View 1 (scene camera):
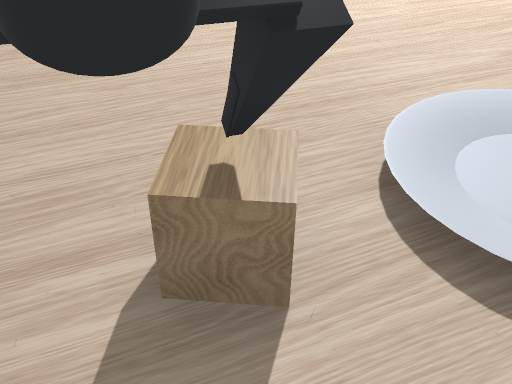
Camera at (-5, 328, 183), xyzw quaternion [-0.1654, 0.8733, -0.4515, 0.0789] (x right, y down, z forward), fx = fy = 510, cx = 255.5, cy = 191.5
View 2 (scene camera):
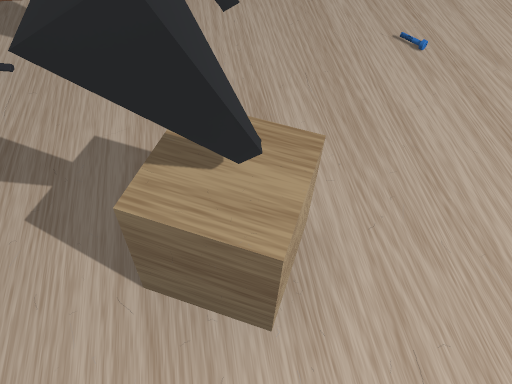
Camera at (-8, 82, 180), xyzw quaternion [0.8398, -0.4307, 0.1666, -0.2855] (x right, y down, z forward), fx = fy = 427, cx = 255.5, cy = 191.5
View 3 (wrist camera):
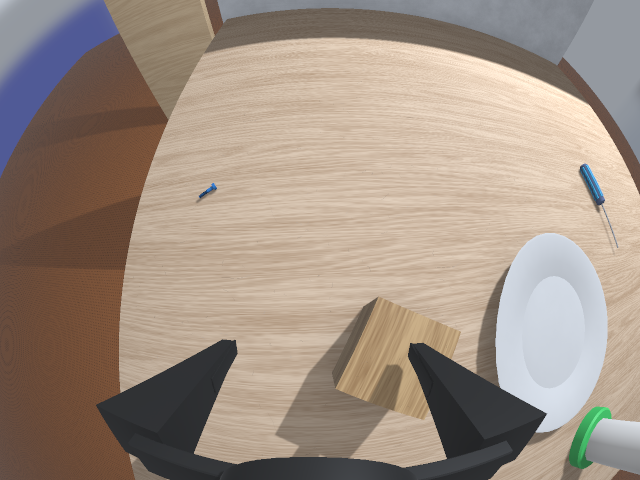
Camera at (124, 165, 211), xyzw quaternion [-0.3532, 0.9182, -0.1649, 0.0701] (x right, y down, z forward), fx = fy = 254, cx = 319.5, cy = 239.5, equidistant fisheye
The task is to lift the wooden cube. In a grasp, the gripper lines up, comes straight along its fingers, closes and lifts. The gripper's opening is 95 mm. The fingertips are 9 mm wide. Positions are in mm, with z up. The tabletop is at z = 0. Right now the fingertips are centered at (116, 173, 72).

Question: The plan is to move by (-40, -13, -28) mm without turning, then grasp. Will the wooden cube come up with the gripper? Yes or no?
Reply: Yes

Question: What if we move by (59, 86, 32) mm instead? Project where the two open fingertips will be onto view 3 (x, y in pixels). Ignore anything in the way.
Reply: (75, 357) and (200, 402)

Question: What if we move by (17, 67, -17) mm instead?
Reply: (167, 388) and (305, 410)
